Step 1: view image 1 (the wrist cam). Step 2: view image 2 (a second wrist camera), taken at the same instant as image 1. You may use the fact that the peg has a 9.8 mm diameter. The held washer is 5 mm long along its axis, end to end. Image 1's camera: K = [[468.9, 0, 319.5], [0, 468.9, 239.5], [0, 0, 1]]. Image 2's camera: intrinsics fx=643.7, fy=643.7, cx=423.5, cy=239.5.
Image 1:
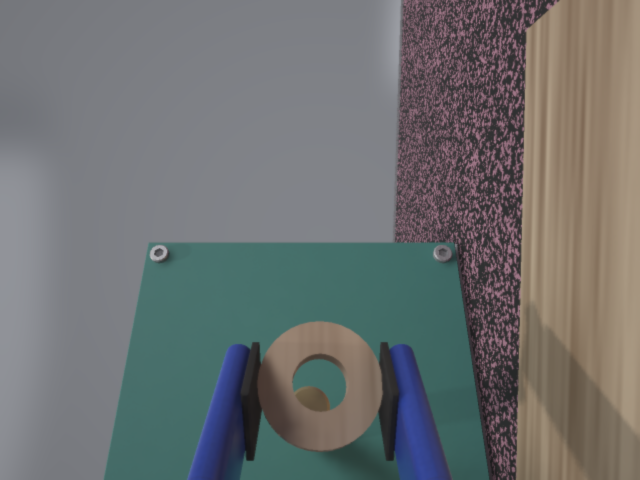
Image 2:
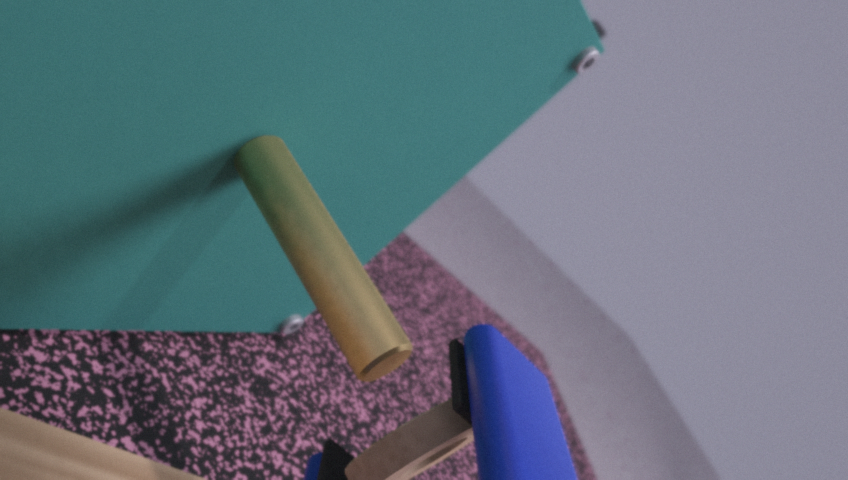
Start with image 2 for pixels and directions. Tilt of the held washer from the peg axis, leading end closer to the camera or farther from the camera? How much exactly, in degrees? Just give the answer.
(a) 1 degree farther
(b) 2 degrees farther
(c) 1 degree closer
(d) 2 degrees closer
d
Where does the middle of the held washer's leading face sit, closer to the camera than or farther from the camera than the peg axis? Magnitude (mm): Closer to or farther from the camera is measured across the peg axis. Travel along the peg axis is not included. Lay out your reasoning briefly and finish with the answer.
Leading end at [418, 428], peg at [387, 366]
Gap along the axis ≈ 9.9 mm
Pushed straight on, it lands at [386, 374]
Its miss has a component of 6.0 px farther from the camera
Scale that way ≈ 1.62 px/mm
Offset = 6.0 / 1.62 = 3.7 mm
So: 3.7 mm farther
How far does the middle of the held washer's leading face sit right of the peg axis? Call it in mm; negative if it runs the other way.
-0.9
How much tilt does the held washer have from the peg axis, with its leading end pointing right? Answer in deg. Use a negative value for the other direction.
3
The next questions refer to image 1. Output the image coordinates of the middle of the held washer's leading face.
[319, 386]
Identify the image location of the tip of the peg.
[308, 407]
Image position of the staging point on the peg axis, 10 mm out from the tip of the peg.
[307, 400]
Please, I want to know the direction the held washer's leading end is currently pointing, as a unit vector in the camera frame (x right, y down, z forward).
[-0.06, 0.47, 0.88]
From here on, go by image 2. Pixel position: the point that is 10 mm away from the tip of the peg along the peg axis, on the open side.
[422, 422]
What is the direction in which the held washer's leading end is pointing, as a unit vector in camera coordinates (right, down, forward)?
[-0.49, -0.80, 0.36]
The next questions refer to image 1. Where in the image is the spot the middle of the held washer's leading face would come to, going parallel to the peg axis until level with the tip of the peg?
[319, 394]
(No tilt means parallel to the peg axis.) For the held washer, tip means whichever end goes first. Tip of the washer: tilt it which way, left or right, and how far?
3° to the right
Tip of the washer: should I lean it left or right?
Right.
